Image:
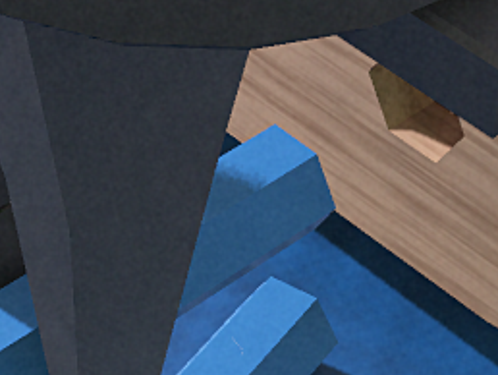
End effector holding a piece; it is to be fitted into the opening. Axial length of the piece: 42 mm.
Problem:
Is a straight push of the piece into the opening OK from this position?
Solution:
Yes. It's lined up and straight, so slide it straight in.
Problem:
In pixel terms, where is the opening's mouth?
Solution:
(415, 103)
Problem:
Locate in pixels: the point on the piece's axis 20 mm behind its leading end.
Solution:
(139, 274)
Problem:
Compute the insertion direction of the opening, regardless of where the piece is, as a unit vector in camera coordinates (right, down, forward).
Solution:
[0.74, -0.44, 0.51]
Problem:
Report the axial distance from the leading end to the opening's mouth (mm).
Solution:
17 mm
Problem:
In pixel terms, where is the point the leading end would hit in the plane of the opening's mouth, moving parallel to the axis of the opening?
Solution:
(417, 100)
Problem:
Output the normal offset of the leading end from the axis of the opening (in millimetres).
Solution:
1 mm
